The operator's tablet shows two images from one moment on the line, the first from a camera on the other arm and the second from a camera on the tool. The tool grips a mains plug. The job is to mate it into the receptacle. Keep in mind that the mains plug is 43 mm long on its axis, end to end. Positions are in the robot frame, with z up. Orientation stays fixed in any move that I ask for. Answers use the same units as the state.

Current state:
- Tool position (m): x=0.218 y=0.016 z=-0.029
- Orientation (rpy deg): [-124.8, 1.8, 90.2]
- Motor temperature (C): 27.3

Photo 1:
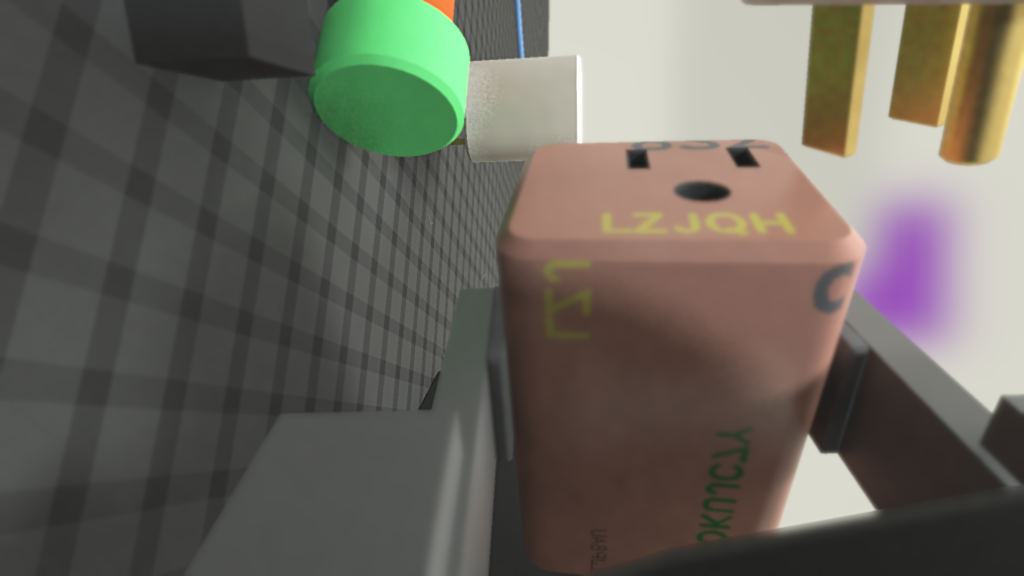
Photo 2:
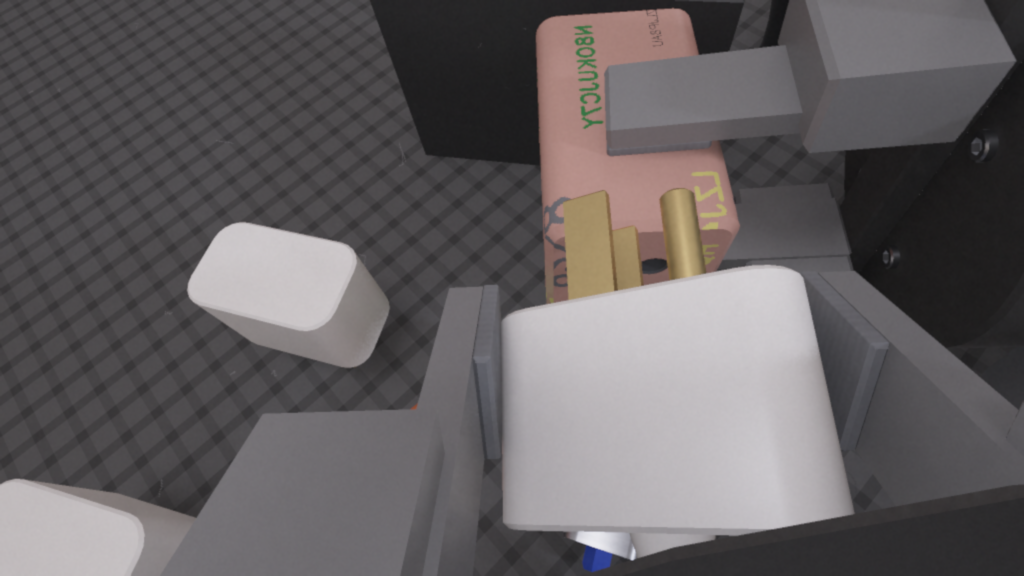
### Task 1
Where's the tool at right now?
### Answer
x=0.218 y=0.016 z=-0.029
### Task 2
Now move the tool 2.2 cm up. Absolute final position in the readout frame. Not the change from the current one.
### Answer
x=0.218 y=0.016 z=-0.007
